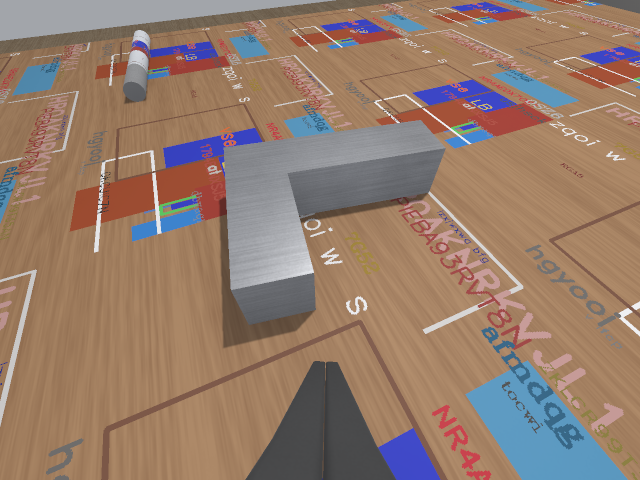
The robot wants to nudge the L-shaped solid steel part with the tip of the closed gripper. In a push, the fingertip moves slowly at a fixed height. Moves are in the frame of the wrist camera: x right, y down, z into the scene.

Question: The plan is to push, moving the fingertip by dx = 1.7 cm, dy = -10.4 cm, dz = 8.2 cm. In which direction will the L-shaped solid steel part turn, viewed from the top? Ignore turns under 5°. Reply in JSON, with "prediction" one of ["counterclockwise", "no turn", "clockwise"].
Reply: {"prediction": "counterclockwise"}
